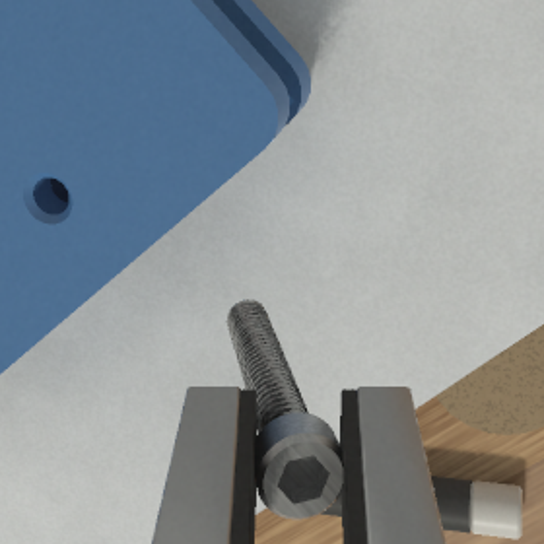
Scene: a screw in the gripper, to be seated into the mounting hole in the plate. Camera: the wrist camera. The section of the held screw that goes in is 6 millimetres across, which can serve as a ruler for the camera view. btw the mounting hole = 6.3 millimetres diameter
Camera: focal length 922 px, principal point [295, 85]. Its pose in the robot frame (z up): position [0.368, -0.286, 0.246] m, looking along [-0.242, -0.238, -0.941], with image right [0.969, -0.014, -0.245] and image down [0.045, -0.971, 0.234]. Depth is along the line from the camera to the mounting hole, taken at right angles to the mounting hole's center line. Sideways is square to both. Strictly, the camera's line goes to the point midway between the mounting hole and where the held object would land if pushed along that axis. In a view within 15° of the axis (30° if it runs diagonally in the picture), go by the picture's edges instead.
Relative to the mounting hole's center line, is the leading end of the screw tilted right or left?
Left
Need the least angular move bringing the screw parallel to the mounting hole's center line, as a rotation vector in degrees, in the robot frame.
[5, -25, 0]
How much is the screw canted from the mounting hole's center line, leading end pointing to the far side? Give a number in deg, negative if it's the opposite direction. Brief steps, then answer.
Leading end at [247, 318]
30 mm back along its center line: [284, 425]
If it were straight, that would be at [167, 445]
The difference has a component of 79.9 px to the near side
At about 7.53 px/mm, that's 79.9 / 7.53 = 10.6 mm
Its back end leans asin(10.6 / 30) = 21° that way, so its leading end points to the far side
So: 21
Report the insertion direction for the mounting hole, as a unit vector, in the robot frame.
[0.00, 0.00, -1.00]
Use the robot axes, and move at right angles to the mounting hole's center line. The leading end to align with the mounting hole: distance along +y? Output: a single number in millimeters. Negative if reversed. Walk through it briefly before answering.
Move right ≈ -33.6 mm, along [0.73, -0.69, 0.00]
Move to the far side ≈ 14.8 mm, along [-0.69, -0.73, 0.00]
y: -33.6 × -0.69 + 14.8 × -0.73 = 12.4 mm
So: 12.4
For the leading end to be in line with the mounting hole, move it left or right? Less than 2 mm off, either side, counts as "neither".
Left
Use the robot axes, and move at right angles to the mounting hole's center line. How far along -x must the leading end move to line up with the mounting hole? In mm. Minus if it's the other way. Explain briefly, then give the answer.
Move right ≈ -33.6 mm, along [0.73, -0.69, 0.00]
Move to the far side ≈ 14.8 mm, along [-0.69, -0.73, 0.00]
x: -33.6 × 0.73 + 14.8 × -0.69 = -34.7 mm
So: 34.7
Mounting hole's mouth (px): [47, 198]
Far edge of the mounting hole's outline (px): [36, 211]
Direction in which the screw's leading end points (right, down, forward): [-0.19, -0.15, 0.97]
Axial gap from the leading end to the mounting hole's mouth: 7.9 mm
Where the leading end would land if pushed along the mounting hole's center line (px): [262, 293]
